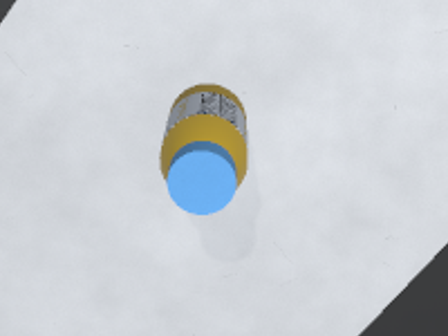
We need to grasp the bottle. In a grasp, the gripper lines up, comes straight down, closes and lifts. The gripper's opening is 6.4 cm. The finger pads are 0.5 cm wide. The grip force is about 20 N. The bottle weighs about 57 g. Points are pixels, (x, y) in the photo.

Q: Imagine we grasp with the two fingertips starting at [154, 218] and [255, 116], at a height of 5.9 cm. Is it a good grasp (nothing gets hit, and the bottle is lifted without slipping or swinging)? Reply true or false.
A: true
